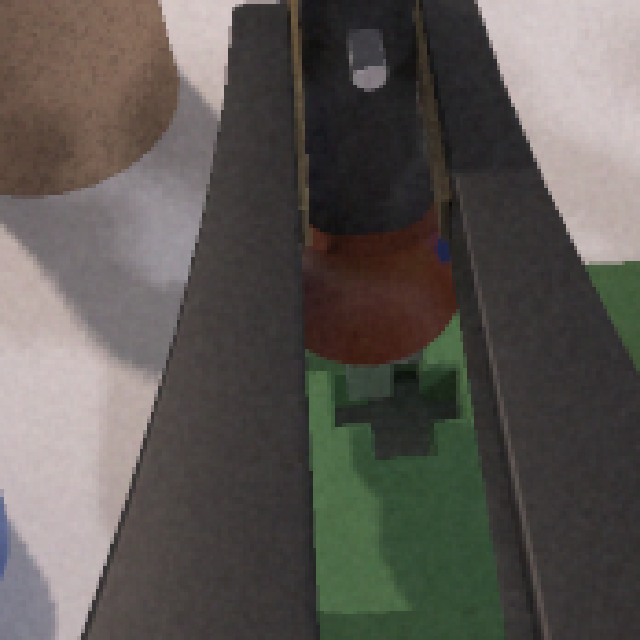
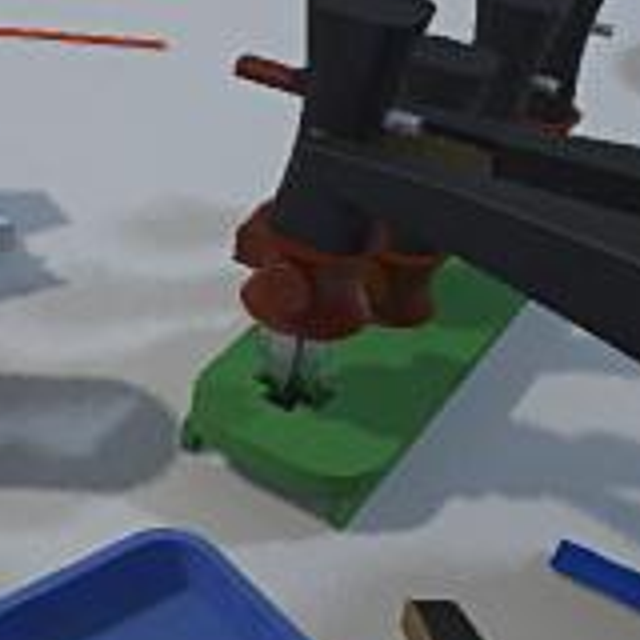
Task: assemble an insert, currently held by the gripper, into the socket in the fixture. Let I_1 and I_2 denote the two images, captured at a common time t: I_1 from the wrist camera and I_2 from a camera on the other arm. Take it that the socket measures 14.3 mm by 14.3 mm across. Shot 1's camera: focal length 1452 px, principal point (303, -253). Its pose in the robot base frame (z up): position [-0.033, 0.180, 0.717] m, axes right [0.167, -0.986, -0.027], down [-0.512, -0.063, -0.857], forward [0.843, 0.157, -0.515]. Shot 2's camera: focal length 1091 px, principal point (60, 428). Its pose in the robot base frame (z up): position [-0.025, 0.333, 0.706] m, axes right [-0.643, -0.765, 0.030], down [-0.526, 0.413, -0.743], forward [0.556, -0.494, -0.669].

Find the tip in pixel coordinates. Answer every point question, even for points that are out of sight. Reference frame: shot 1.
(363, 350)
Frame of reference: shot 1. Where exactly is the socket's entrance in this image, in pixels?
(397, 394)
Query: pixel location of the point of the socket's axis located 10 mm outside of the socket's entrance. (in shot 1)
(398, 336)
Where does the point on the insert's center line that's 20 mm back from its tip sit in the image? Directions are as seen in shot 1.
(360, 224)
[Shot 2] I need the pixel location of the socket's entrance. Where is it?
(293, 385)
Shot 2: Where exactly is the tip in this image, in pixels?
(291, 362)
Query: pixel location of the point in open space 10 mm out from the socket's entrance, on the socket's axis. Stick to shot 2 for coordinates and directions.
(302, 344)
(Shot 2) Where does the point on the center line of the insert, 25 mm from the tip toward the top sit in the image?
(316, 248)
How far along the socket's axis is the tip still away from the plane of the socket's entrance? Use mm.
8.0 mm
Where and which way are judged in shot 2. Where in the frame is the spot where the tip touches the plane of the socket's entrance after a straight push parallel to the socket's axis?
(284, 395)
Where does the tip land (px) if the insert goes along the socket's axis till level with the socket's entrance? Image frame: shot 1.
(363, 396)
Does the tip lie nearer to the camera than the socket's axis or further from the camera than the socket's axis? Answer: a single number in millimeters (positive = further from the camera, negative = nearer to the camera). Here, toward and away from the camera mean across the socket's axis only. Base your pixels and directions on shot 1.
-0.4
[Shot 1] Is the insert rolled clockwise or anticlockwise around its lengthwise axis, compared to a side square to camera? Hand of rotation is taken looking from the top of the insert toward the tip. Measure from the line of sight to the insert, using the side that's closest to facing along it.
Anticlockwise
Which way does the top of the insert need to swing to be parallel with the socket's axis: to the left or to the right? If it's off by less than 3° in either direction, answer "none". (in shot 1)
none
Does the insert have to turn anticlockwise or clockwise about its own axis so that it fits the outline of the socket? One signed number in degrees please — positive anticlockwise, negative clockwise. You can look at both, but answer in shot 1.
-2.6
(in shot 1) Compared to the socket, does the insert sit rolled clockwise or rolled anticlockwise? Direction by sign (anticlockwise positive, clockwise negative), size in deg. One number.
2.6
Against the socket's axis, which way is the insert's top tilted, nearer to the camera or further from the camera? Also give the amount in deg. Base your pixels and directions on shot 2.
Nearer, 0.7°
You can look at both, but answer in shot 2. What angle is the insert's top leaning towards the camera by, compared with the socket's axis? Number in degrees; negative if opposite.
0.7
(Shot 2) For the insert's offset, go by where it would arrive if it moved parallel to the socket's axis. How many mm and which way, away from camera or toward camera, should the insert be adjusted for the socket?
3.5 mm away from the camera.
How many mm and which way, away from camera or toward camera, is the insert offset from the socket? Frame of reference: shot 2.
3.5 mm toward the camera.
